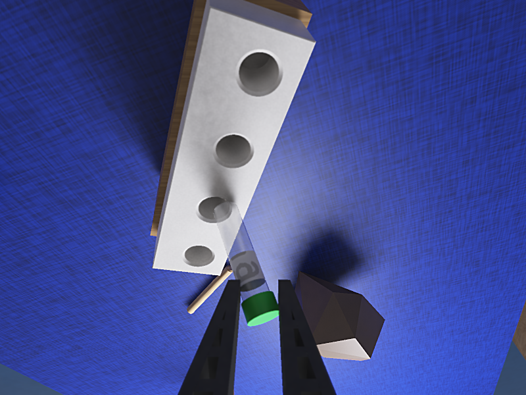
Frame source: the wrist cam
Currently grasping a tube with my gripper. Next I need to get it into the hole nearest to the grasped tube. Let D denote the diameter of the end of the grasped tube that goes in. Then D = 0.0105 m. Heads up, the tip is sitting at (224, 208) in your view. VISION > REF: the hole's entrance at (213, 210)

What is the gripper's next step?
Swing the tube's rear end 14.4° to the left and 15.3° nearer to the camera, pivoting on its tip. Shift the tube 4.7 mm to the left and 2.5 mm further from the camera. Then slide it straight in.

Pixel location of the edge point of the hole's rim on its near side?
(213, 198)

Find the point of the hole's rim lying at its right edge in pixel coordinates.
(229, 209)

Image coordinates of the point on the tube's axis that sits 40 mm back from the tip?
(256, 297)

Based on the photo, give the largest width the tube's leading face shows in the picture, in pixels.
22 px

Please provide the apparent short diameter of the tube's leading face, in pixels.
11 px

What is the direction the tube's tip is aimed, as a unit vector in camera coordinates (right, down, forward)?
[-0.34, -0.79, 0.50]

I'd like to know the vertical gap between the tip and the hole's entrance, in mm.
1.8 mm

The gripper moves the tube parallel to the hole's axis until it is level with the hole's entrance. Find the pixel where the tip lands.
(224, 205)

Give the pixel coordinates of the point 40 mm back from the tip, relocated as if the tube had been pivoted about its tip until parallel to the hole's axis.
(229, 288)
